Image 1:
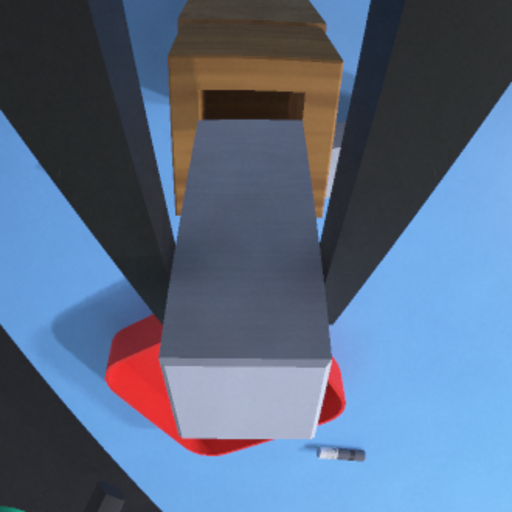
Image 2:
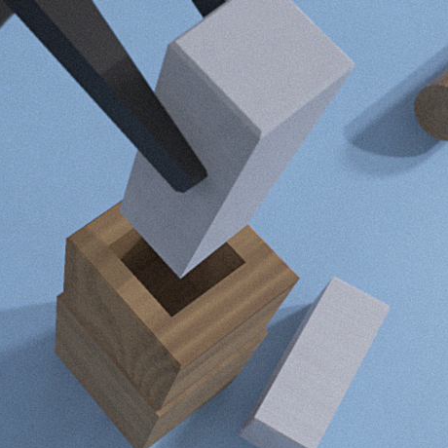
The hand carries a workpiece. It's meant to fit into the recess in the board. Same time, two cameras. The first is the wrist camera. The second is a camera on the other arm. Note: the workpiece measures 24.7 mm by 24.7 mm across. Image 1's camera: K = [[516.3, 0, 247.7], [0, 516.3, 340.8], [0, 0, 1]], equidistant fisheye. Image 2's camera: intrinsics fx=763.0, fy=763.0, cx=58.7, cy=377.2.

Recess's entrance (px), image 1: (250, 137)
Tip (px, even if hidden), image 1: (250, 160)
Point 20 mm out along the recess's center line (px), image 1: (251, 170)
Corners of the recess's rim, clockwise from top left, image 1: (198, 89), (305, 92), (296, 182), (199, 180)
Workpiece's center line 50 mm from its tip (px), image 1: (247, 311)
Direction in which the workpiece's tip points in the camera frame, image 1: [0.01, -0.80, 0.60]
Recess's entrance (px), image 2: (176, 254)
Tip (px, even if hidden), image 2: (182, 219)
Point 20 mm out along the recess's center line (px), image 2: (189, 218)
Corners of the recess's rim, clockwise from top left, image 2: (107, 246), (181, 194), (246, 262), (171, 317)
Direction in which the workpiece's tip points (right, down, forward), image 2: [-0.05, 0.23, 0.97]
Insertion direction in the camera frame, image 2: [-0.02, 0.32, 0.95]
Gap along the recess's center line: 17.8 mm
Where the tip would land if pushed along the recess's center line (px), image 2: (172, 250)
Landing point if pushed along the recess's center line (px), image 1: (249, 132)

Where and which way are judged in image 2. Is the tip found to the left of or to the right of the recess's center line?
Left

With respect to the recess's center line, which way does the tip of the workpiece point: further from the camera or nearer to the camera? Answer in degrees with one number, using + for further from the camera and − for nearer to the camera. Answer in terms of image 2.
4

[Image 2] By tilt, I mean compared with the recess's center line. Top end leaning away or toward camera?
toward

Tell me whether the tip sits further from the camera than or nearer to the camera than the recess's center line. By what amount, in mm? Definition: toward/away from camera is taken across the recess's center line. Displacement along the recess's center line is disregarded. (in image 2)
Further, 0.6 mm

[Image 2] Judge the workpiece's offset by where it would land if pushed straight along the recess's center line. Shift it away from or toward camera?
Toward

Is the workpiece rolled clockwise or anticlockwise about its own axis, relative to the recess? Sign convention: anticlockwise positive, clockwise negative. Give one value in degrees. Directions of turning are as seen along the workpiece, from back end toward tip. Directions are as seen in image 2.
2

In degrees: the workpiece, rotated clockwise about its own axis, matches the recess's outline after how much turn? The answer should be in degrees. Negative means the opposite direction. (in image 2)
2

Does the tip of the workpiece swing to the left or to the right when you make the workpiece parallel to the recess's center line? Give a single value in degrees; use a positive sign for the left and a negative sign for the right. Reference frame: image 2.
-4
